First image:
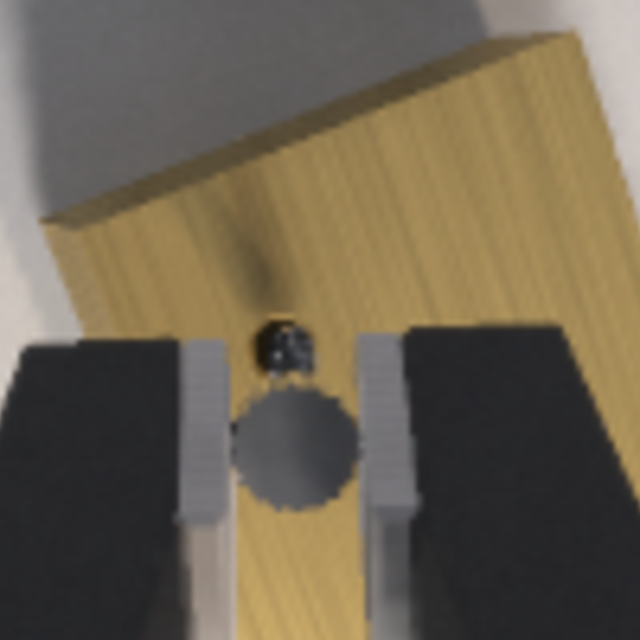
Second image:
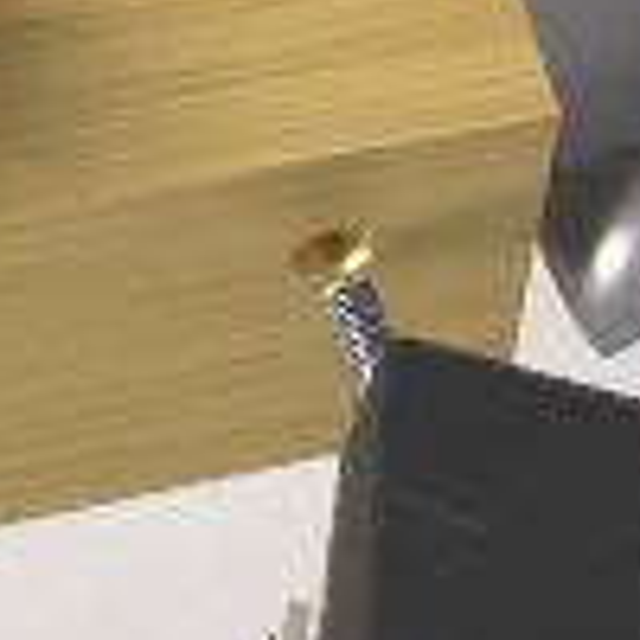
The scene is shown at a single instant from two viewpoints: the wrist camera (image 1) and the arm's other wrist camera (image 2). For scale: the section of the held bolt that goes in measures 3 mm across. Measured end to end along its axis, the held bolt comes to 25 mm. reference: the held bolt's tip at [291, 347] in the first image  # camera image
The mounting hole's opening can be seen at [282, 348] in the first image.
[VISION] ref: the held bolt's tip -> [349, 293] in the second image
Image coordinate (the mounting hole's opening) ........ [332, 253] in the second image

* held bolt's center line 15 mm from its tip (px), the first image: [293, 403]
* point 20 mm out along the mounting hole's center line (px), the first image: [365, 382]
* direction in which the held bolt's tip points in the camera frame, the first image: [0.01, -0.33, 0.94]
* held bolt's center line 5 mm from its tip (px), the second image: [370, 360]
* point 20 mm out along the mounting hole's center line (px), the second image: [429, 582]
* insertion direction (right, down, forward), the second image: [-0.29, -0.90, 0.34]
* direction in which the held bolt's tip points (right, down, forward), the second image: [-0.29, -0.77, 0.57]
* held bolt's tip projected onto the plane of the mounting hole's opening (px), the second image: [337, 253]
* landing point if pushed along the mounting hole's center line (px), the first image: [282, 344]
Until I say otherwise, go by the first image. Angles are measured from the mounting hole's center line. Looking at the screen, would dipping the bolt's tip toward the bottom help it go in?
Yes
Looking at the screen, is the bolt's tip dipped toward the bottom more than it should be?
No
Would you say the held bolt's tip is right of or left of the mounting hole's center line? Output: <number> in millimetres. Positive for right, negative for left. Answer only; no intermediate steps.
0
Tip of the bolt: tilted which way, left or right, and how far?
13° to the right
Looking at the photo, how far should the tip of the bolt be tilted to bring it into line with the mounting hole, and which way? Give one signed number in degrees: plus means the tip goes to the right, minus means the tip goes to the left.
-13°
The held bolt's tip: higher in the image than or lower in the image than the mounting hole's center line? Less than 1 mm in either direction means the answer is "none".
none
